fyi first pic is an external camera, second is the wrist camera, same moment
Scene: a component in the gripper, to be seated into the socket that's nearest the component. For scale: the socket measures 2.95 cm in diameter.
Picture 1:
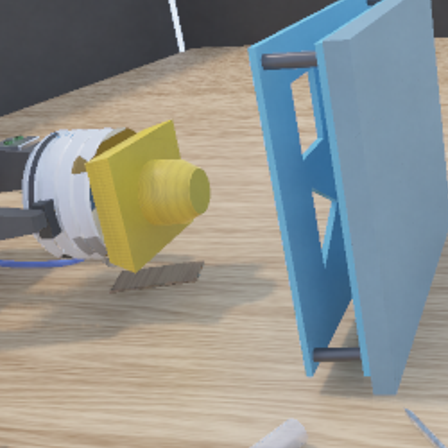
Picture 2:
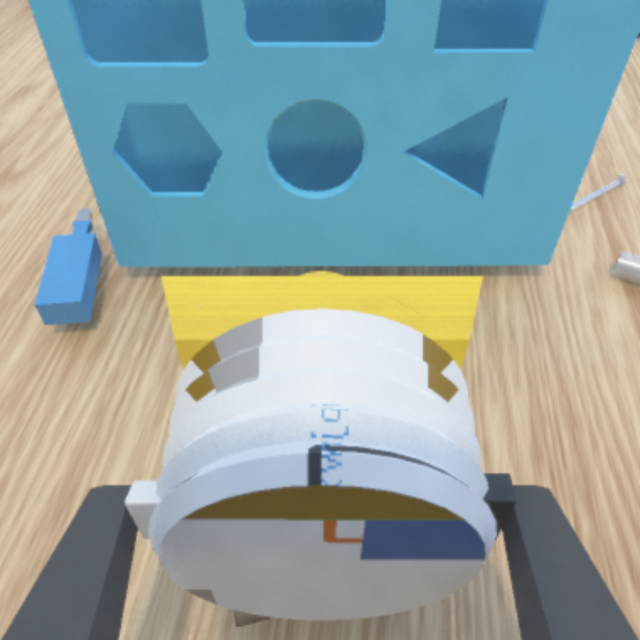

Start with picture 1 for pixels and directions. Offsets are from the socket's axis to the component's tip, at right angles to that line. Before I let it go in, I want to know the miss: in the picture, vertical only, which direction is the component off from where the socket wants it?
Down

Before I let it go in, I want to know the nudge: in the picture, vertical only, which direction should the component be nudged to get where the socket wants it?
Up

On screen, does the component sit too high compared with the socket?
No
